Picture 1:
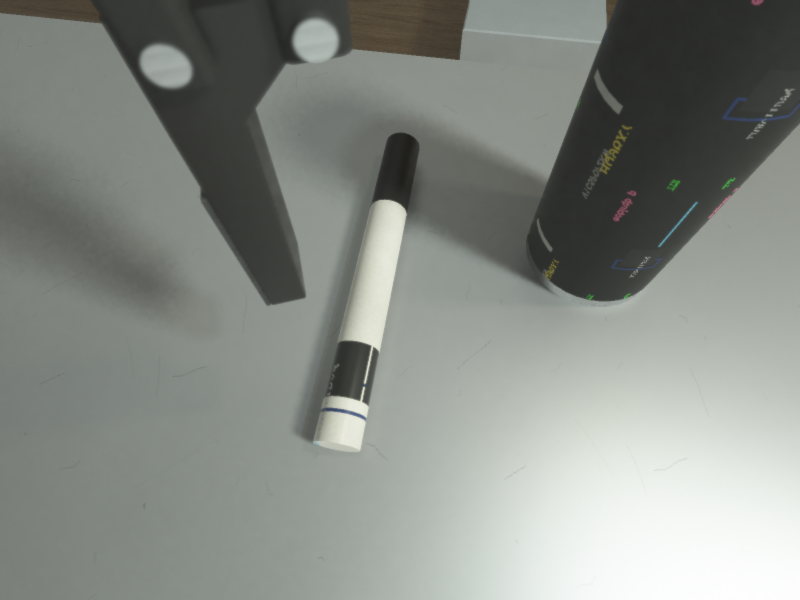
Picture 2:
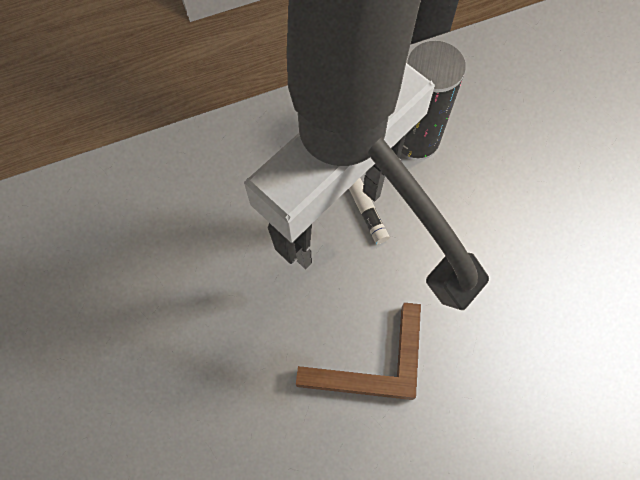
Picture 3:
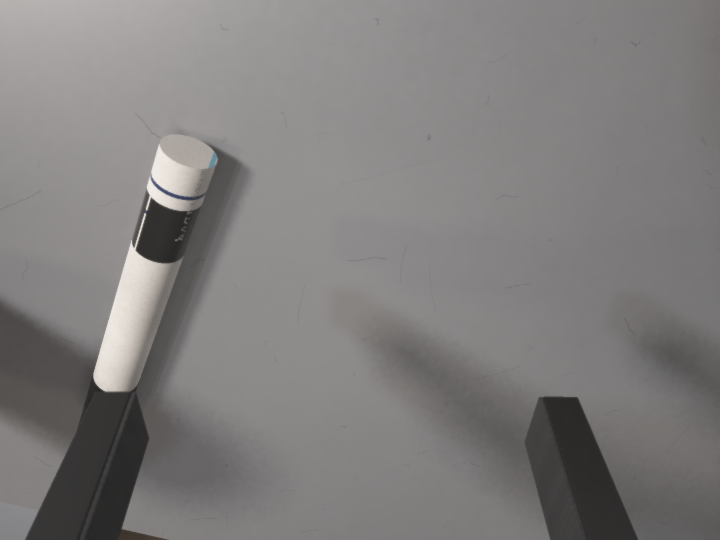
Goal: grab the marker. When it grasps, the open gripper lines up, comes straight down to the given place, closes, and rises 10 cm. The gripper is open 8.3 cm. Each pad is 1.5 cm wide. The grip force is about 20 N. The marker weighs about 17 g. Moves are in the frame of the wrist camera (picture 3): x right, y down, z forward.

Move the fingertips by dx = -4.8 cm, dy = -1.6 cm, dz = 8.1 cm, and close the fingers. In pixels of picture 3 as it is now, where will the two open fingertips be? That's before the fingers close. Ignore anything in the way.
[86, 312] and [328, 316]

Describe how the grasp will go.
It's held firmly, and lifts cleanly.
